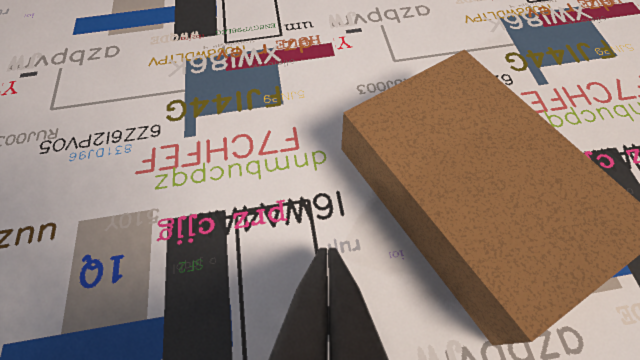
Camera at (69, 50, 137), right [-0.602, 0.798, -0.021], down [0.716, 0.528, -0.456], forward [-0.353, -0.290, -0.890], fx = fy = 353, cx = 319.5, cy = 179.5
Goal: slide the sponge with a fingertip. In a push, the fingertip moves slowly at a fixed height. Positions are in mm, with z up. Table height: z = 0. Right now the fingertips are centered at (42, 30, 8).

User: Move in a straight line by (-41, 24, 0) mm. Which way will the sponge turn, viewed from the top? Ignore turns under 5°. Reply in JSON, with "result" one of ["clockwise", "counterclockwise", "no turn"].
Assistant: {"result": "no turn"}
